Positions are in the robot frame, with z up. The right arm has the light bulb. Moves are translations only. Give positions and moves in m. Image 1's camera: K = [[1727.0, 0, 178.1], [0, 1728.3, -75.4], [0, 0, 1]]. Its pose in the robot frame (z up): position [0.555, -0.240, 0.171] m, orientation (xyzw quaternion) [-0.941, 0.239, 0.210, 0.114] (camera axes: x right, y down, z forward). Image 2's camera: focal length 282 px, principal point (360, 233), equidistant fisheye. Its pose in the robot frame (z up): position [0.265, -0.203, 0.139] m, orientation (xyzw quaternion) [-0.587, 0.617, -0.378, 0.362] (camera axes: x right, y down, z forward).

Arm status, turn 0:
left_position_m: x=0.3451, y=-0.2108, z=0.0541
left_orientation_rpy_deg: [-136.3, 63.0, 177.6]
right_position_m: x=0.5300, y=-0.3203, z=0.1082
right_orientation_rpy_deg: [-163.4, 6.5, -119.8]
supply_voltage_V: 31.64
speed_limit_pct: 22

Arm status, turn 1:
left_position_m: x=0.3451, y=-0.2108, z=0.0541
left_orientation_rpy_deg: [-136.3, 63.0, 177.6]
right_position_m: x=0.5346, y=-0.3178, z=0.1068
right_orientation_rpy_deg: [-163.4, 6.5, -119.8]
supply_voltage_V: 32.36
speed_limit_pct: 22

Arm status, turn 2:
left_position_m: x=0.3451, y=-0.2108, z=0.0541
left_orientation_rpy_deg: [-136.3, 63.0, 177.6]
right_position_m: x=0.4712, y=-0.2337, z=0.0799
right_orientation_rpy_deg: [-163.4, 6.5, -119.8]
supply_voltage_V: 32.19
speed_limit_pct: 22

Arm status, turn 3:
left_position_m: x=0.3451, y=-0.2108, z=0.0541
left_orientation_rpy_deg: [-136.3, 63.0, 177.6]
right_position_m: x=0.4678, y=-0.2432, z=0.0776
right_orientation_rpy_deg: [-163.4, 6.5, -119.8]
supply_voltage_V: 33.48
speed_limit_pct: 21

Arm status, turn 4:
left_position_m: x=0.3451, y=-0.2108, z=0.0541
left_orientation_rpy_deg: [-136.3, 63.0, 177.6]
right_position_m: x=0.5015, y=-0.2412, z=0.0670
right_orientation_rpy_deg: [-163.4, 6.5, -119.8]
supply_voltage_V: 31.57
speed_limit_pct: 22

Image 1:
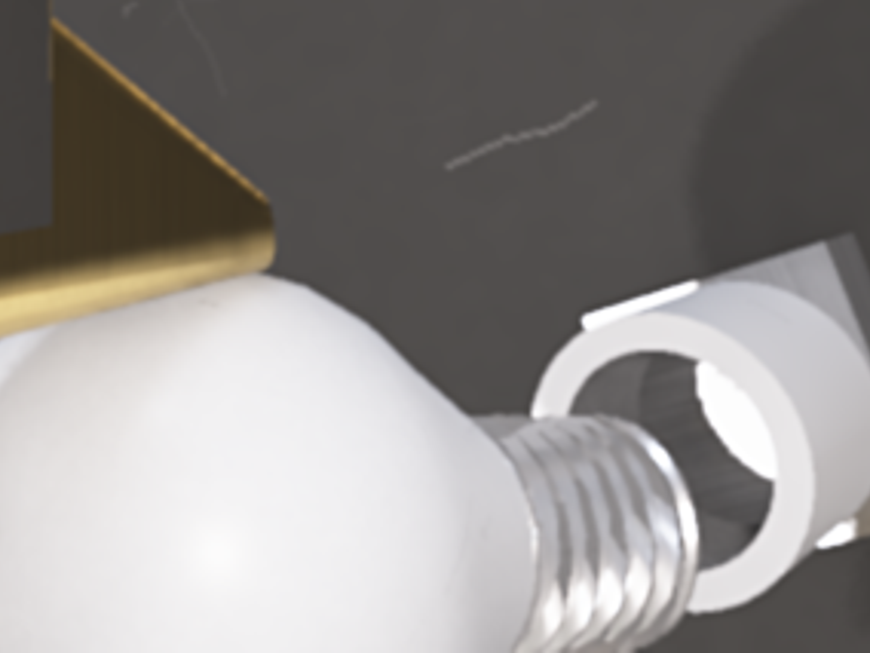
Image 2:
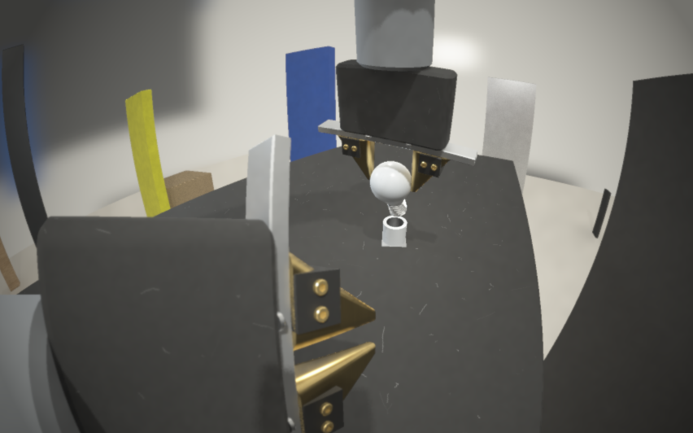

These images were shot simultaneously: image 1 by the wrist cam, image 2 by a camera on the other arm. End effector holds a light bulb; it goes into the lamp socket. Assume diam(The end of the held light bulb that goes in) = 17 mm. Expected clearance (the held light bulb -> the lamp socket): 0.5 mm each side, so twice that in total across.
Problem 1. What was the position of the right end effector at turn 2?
x=0.4712, y=-0.2337, z=0.0799
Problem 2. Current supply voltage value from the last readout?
31.57 V
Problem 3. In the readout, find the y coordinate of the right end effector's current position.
-0.2412
